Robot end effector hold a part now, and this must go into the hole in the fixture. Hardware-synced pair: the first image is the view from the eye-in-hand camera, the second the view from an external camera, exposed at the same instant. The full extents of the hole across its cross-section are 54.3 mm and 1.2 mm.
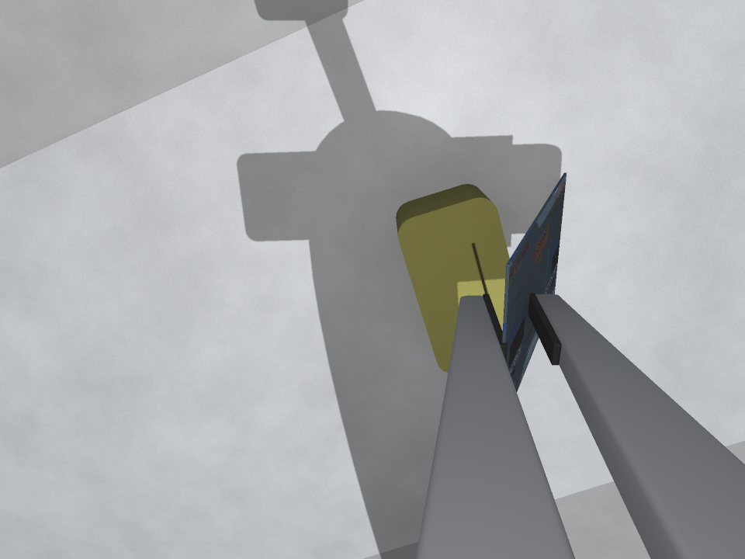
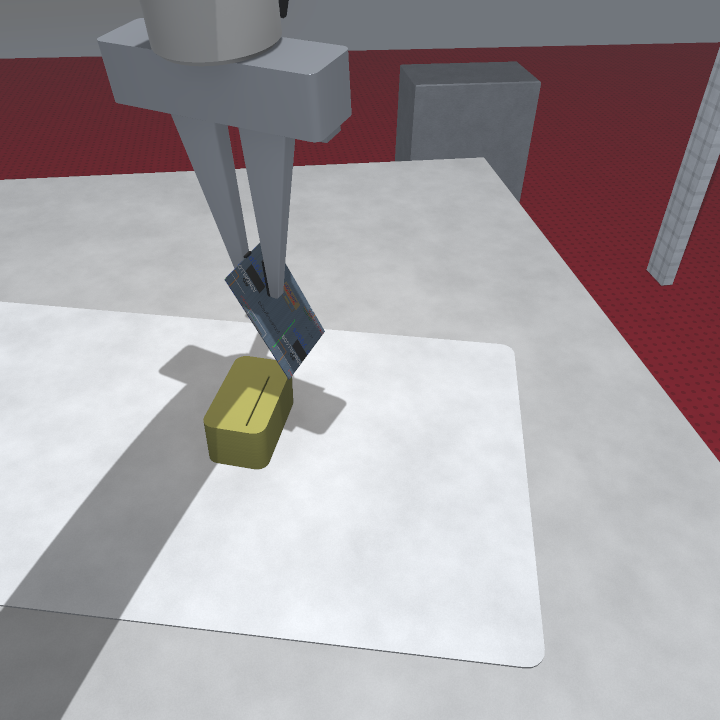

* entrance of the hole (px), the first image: (487, 297)
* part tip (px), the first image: (558, 239)
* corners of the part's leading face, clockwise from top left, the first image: (563, 176), (566, 176), (554, 297), (552, 296)
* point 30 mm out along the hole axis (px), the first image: (501, 324)
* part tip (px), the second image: (307, 354)
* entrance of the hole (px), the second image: (258, 399)
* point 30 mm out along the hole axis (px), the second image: (255, 367)
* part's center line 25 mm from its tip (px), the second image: (291, 327)
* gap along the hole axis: 25.8 mm
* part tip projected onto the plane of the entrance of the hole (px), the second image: (308, 382)
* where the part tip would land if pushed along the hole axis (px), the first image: (540, 224)
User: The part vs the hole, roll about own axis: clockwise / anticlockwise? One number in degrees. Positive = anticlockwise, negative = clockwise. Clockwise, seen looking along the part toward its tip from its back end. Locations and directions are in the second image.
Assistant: -16
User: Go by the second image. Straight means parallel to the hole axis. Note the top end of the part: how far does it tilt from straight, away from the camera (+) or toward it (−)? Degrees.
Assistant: 9°
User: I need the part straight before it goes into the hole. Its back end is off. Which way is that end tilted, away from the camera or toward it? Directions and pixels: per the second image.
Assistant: Away from the camera.
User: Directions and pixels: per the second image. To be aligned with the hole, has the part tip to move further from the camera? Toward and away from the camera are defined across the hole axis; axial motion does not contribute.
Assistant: no
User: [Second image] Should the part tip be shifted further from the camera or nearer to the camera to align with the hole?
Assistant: nearer
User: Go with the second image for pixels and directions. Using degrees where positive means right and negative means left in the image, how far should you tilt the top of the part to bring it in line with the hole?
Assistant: 26°
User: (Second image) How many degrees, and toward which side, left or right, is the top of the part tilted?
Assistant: 26 degrees, left
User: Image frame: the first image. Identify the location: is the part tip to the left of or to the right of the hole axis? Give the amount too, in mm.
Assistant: 20.9 mm right
